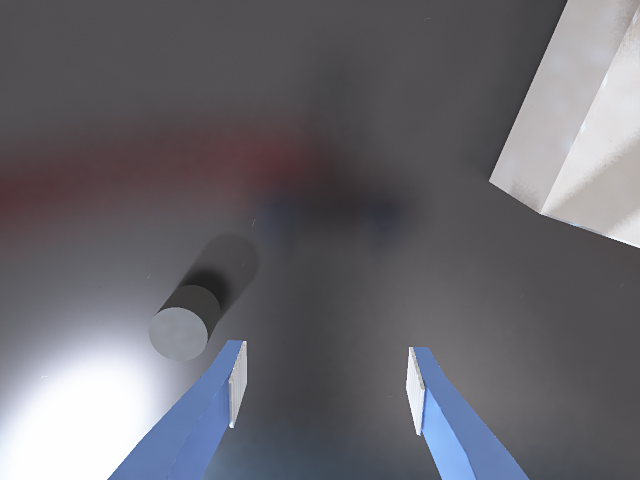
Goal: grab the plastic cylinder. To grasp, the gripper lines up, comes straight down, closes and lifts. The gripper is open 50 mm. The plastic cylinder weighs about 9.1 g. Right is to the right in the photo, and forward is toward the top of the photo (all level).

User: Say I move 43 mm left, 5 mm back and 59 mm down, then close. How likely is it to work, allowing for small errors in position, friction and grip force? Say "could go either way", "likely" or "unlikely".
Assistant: unlikely

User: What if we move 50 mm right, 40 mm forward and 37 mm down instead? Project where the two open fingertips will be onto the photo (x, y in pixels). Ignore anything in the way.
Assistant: [399, 210] and [541, 214]

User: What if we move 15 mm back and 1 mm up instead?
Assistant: [248, 403] and [405, 409]

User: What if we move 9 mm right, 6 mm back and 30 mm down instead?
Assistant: [284, 335] and [419, 339]

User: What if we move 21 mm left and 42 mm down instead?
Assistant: [212, 305] and [340, 309]

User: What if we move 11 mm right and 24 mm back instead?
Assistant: [284, 427] and [439, 433]

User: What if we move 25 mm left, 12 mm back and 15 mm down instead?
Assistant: [184, 368] and [327, 373]
